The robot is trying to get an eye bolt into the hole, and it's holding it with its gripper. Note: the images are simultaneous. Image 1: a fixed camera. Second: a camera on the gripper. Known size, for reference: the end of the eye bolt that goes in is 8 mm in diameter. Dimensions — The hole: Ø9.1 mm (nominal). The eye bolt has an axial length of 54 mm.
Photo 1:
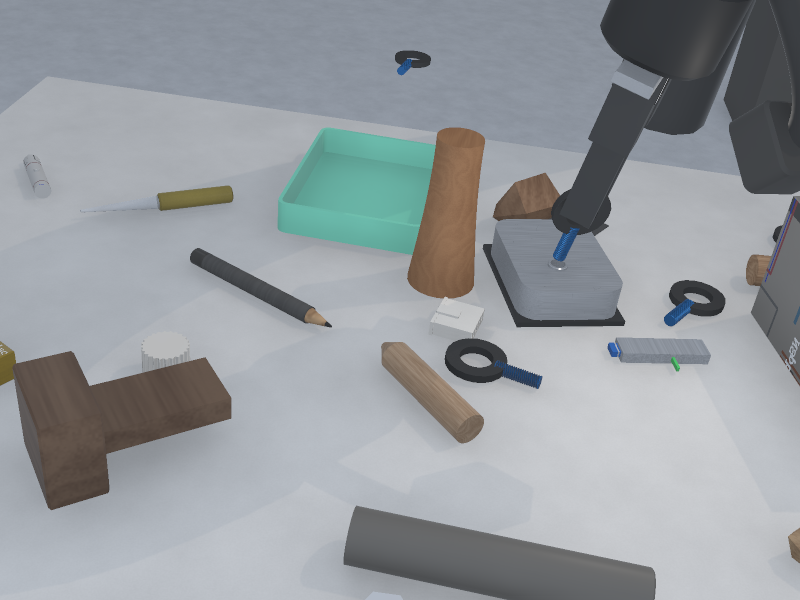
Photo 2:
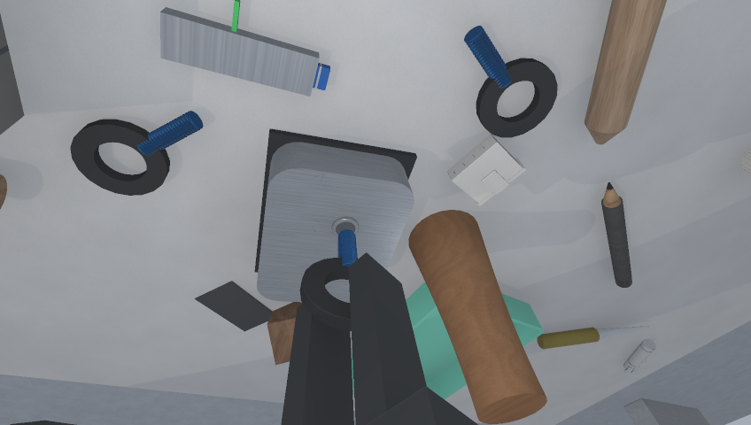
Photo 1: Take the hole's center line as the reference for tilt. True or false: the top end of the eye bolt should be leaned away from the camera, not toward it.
True
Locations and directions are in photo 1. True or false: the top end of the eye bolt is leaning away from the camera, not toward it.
False
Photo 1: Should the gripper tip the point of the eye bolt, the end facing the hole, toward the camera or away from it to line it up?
Toward the camera
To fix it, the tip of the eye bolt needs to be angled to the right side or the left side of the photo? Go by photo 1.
It needs to be angled to the right side.
